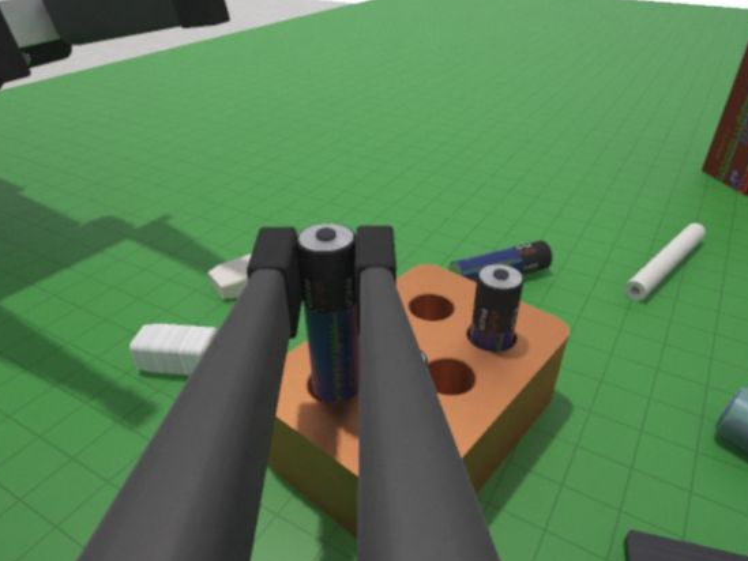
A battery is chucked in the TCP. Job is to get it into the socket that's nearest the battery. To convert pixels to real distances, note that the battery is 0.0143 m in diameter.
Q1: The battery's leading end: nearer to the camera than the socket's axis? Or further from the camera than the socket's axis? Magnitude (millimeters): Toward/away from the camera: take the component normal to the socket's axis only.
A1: nearer, 3.7 mm
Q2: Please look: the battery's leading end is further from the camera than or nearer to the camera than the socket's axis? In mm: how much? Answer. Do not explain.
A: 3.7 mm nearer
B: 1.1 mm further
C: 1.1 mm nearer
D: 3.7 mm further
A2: A
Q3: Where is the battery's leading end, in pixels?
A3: (337, 385)
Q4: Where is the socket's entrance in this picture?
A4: (334, 382)
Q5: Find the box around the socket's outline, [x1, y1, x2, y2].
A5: [307, 364, 361, 402]
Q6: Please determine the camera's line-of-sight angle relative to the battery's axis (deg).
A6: 45°
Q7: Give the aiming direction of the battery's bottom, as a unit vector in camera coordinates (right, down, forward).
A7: [-0.01, 0.80, 0.60]
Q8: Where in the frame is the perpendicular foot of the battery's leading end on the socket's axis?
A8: (333, 376)
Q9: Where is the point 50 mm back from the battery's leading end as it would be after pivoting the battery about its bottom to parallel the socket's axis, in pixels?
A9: (326, 237)
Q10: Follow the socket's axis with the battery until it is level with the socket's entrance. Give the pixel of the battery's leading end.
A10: (337, 391)
